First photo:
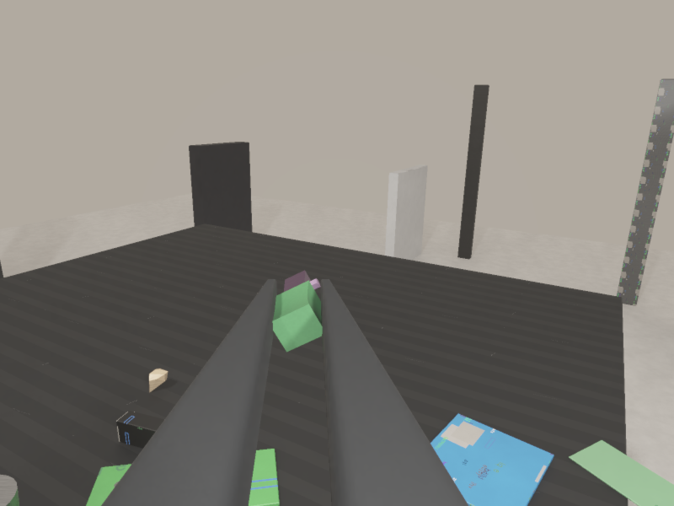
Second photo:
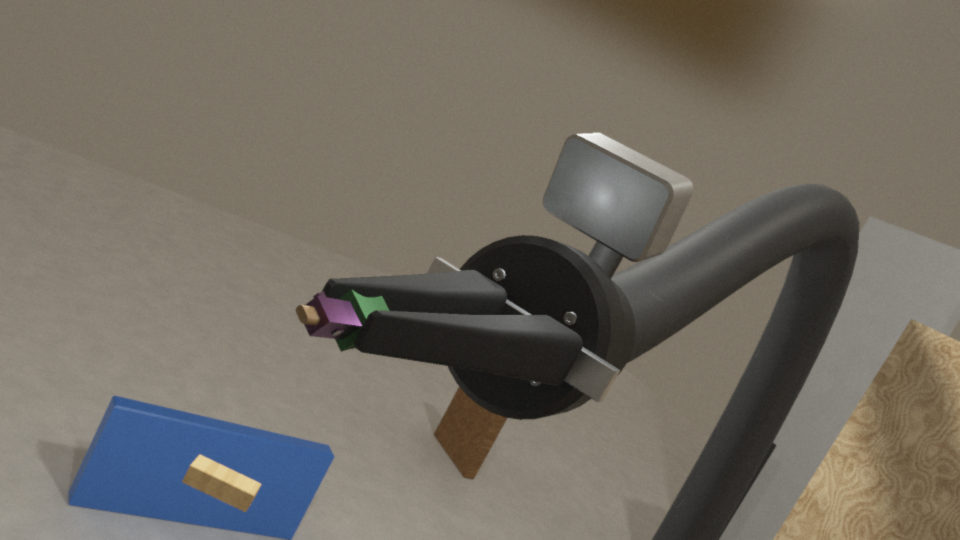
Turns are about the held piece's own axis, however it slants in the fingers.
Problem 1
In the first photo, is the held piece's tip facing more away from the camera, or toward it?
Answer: away
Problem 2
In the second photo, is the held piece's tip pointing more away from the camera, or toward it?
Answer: toward
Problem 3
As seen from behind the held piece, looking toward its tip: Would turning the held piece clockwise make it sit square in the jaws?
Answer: yes
